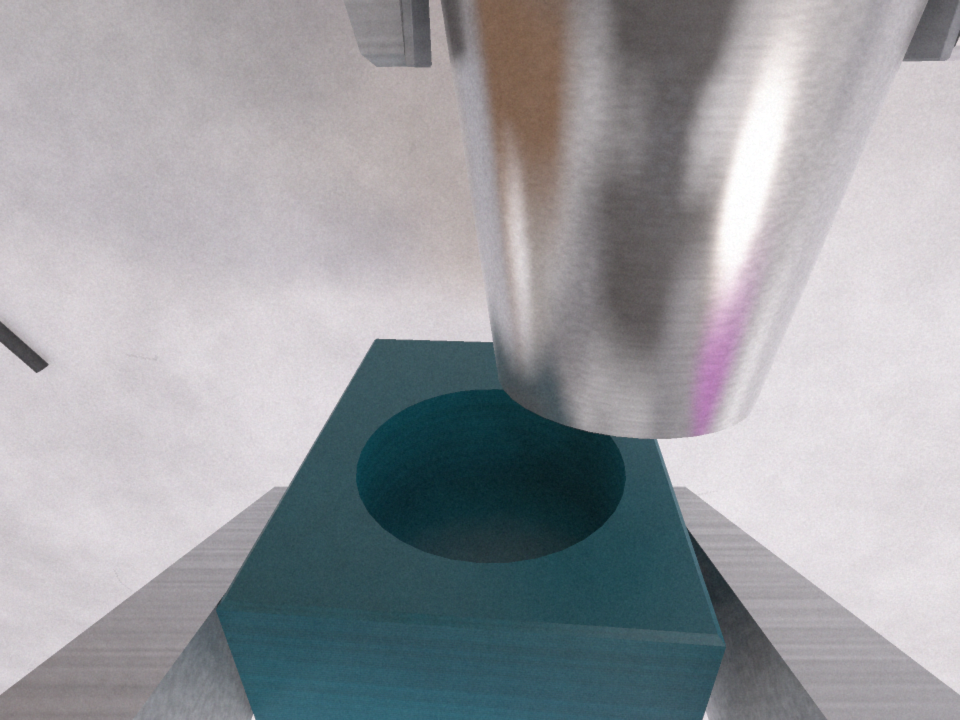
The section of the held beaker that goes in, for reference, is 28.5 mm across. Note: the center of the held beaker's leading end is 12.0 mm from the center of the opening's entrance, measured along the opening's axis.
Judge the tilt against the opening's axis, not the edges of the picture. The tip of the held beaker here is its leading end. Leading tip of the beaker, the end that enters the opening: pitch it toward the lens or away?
Away
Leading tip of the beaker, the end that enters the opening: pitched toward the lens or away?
Toward the lens
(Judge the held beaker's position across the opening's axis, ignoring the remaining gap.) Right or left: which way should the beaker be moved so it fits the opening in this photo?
left
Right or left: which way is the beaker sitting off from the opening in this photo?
right
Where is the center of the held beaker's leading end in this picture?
[620, 376]
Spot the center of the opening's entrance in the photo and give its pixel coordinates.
[490, 457]
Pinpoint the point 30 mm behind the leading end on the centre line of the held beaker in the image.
[652, 88]
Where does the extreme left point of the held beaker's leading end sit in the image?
[499, 368]
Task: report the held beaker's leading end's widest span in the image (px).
258 px
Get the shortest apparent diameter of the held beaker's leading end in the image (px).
99 px
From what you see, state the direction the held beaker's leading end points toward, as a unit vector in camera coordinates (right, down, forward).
[0.00, 0.93, 0.38]
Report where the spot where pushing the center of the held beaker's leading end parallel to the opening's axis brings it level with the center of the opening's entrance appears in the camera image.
[609, 458]
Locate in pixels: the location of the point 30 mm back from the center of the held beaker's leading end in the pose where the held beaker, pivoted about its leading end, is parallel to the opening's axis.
[657, 87]
